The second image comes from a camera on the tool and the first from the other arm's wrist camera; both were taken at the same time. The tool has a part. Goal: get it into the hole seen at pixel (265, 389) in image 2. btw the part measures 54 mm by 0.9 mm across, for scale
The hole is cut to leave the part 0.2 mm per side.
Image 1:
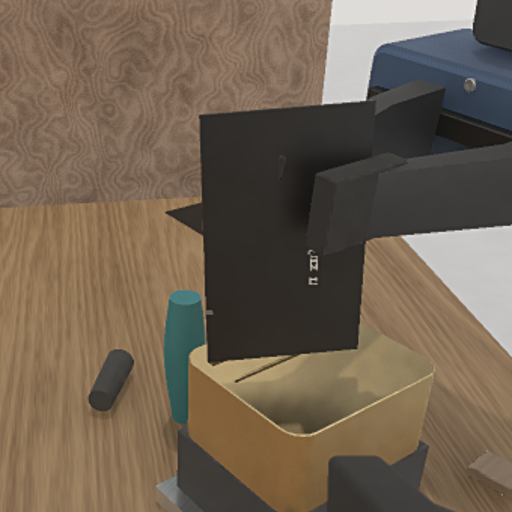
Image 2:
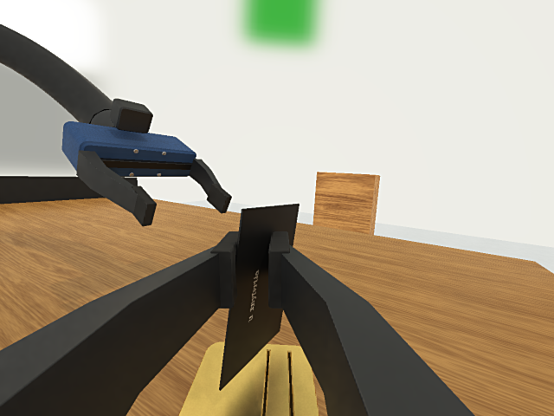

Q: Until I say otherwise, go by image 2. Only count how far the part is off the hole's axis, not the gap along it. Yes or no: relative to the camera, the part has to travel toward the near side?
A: Yes
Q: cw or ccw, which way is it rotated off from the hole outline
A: cw
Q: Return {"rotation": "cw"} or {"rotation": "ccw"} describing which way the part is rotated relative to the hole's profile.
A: {"rotation": "cw"}
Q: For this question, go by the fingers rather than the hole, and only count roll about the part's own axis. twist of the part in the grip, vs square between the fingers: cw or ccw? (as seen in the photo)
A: cw
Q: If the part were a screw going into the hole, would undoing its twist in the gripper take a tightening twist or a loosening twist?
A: It would take a loosening twist of 30.4 degrees.
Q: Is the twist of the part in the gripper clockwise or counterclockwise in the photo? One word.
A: clockwise
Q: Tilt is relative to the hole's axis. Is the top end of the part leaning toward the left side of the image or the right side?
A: Right side
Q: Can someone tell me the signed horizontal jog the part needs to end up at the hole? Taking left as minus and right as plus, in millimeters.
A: +6.8 mm
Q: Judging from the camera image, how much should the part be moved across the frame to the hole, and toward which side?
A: 6.8 mm toward the right
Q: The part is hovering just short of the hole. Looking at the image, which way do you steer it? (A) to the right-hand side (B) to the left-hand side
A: A
